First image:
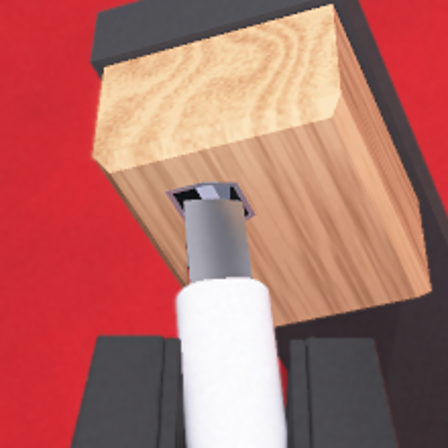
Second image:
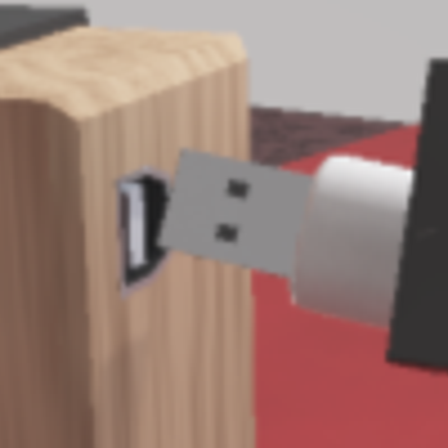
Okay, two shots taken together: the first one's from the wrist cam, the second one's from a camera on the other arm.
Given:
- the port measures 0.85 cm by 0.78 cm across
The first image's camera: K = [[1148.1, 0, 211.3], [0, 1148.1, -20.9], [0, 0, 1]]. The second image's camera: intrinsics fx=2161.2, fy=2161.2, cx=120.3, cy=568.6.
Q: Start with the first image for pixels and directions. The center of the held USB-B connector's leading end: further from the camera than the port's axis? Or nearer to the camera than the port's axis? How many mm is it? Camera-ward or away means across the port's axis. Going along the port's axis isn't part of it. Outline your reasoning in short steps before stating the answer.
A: The first image: tip at (213, 214), port at (212, 206)
The second image: tip at (183, 202), port at (145, 227)
Let g be the gap along the axis, d the offset away from the first image's camera, and s the offset to the right in the first image
s ≈ 0.1 mm
In the first image it looks 1.0 mm out along the axis: 0.78 g + 0.63 d = 1.0
In the second image it looks -2.3 mm across the axis (down is positive): 0.99 d + 0.12 s = -2.3
Solving: g = 3.2 mm, d = -2.3 mm
Answer: Nearer, 2.3 mm

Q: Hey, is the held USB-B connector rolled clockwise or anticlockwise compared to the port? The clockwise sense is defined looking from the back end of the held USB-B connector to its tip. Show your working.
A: Across its tip, its midline runs from (184, 217) to (242, 212)
Matched to the port, that would run from (186, 222) to (240, 207)
So it's rolled about 21° clockwise
Answer: Clockwise

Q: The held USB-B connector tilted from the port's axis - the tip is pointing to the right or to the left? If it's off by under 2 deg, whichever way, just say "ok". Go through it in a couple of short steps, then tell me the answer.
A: Tip at (213, 214)
20 mm back along its center line: (228, 367)
If it were straight, that would be at (209, 357)
The difference has a component of 19.2 px to the right
At about 8.91 px/mm, that's 19.2 / 8.91 = 2.2 mm
Its back end leans asin(2.2 / 20) = 6° that way, so its tip points to the left
Answer: Left

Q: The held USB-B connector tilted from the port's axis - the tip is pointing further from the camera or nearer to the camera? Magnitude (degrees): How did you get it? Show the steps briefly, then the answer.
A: If it were straight, the held USB-B connector would be seen about 51° from end-on
It's seen about 58° from end-on
Its back end leans 58 - 51 = 7° further from the camera, so its tip points nearer to the camera
Answer: Nearer, 7 deg
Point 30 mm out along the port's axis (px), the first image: (207, 426)
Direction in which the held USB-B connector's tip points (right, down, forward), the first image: [-0.09, -0.72, 0.69]
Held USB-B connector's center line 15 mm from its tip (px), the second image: (355, 241)
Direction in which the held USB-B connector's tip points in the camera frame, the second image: [-0.89, -0.27, 0.36]
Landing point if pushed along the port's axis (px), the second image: (149, 199)
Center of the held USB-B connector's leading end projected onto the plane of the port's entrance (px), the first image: (213, 195)

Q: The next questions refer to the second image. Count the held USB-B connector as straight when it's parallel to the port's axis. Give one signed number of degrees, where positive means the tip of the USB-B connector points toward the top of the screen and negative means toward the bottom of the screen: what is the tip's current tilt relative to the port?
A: 7

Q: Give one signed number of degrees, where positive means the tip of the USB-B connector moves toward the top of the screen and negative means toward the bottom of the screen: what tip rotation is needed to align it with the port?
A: -7
